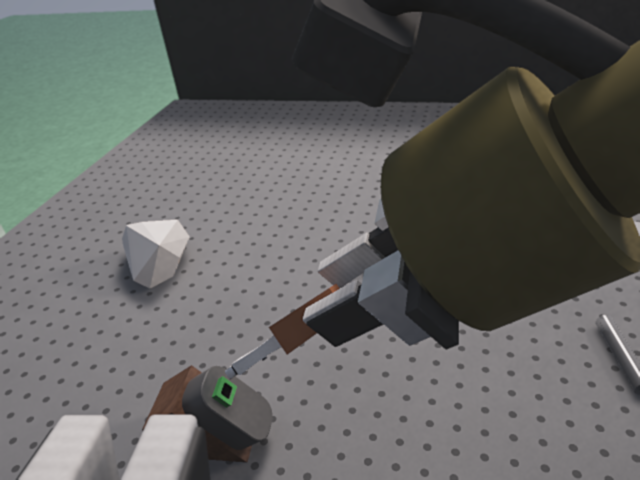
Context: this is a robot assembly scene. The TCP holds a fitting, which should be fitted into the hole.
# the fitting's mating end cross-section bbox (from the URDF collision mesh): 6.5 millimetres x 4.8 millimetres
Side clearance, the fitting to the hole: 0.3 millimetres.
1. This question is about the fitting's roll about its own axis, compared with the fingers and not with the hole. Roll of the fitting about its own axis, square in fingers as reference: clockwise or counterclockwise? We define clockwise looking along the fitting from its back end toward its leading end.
clockwise
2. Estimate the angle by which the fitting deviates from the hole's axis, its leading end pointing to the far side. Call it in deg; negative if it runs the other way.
-14.8
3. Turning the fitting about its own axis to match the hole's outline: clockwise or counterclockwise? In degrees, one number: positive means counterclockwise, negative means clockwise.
29.8
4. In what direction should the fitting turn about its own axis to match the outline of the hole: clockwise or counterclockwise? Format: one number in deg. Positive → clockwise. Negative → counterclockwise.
-29.8
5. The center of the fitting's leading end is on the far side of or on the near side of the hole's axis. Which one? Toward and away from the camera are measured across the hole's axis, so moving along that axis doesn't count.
near side
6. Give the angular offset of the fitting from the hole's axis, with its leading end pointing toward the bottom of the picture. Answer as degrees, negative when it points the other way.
4.0
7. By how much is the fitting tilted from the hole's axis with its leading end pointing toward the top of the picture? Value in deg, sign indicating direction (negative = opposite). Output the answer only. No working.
-4.0
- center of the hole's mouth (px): (226, 390)
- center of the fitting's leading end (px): (229, 373)
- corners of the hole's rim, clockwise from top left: (224, 381), (232, 387), (228, 399), (220, 393)
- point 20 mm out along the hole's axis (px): (253, 375)
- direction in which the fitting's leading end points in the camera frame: [-0.79, 0.57, 0.24]
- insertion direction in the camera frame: [-0.72, 0.50, 0.48]
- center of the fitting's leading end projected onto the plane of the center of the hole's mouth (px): (211, 384)
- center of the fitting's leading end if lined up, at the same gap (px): (245, 380)
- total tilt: 15.3°
